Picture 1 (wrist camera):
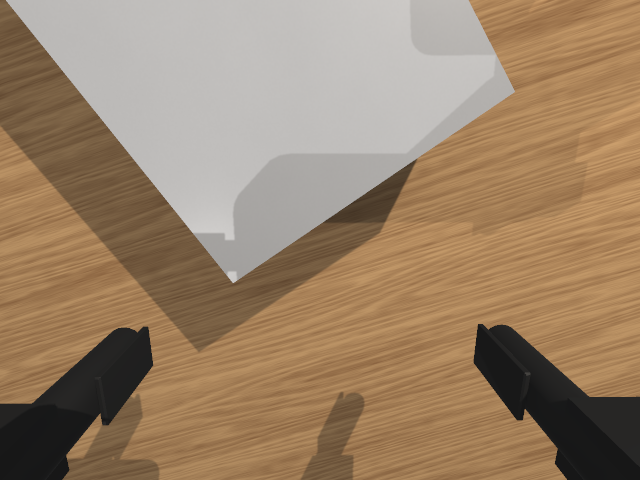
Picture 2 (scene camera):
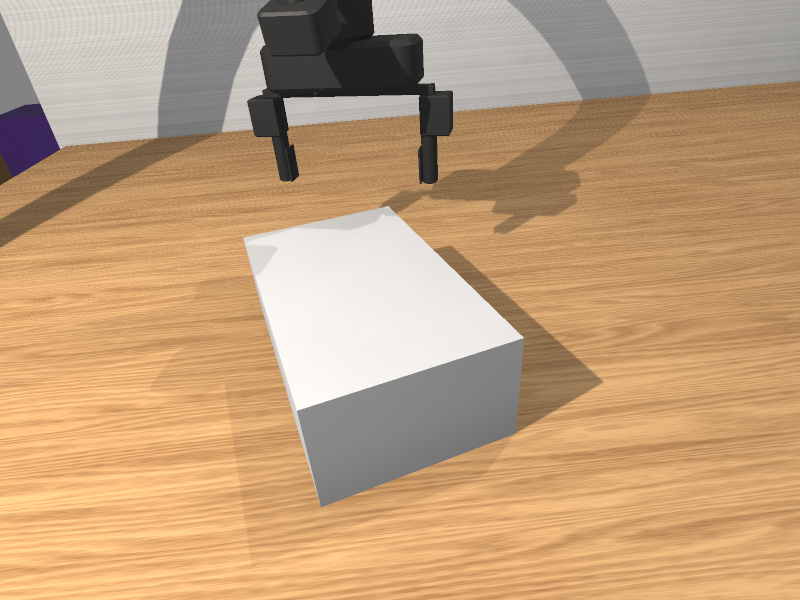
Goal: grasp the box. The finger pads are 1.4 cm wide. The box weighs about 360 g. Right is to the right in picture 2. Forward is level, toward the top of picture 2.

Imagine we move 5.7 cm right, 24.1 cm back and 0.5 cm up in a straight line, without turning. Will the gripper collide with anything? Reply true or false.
false
